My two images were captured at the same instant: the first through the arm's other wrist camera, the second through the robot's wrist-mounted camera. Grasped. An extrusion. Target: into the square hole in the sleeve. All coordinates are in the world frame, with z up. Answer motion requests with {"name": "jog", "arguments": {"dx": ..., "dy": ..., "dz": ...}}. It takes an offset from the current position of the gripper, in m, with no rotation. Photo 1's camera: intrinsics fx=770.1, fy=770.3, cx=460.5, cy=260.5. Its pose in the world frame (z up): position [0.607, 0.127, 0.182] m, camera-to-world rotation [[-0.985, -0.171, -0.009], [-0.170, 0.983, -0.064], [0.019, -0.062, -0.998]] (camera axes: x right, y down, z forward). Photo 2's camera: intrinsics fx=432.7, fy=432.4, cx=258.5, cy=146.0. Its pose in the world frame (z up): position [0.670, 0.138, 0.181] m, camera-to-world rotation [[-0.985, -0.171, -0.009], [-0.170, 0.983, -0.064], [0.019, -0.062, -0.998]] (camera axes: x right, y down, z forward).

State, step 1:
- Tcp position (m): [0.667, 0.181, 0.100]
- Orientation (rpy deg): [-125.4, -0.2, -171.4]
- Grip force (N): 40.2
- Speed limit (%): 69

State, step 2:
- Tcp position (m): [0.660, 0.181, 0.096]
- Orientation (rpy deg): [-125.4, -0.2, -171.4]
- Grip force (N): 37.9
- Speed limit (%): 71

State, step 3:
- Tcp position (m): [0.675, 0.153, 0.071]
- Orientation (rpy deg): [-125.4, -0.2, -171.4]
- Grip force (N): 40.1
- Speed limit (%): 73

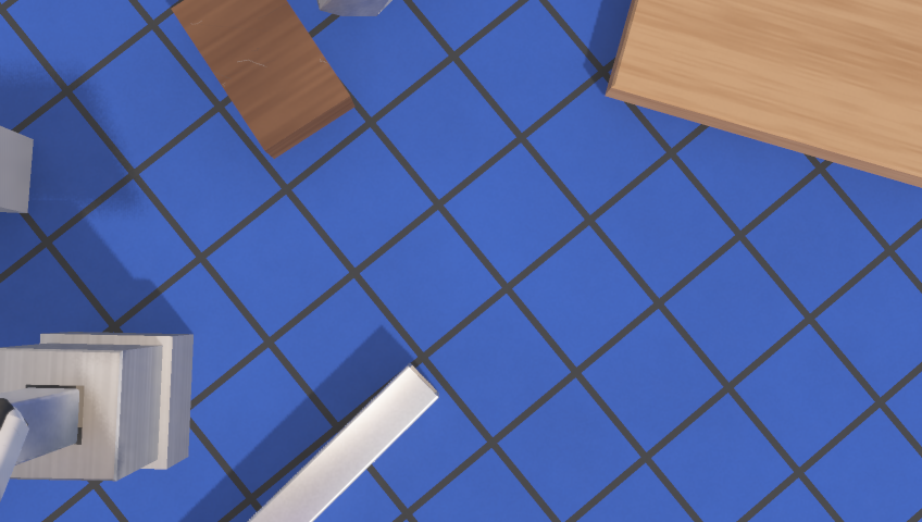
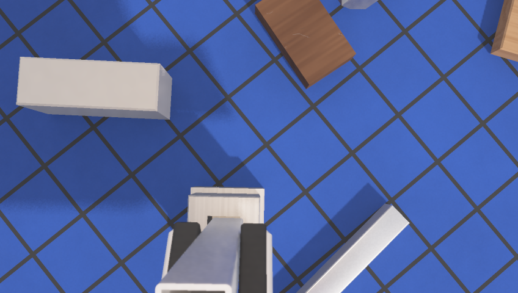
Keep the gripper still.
{"name": "jog", "arguments": {"dx": 0.000, "dy": 0.000, "dz": 0.000}}
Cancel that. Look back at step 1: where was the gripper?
[0.667, 0.181, 0.100]
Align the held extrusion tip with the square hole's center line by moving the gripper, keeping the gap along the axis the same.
{"name": "jog", "arguments": {"dx": 0.001, "dy": 0.001, "dz": 0.000}}
